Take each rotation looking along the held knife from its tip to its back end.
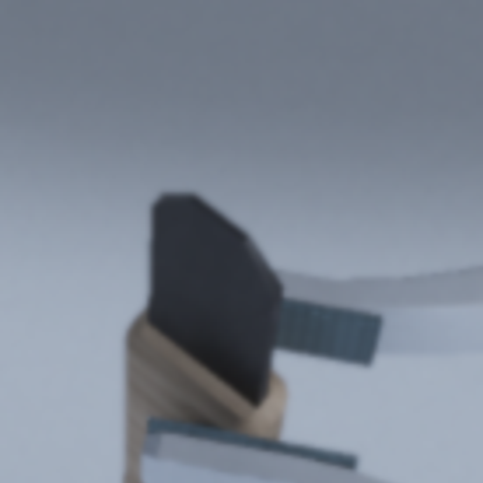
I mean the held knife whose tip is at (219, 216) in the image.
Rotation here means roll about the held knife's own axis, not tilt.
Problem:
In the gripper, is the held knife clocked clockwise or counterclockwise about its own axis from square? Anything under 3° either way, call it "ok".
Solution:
Clockwise
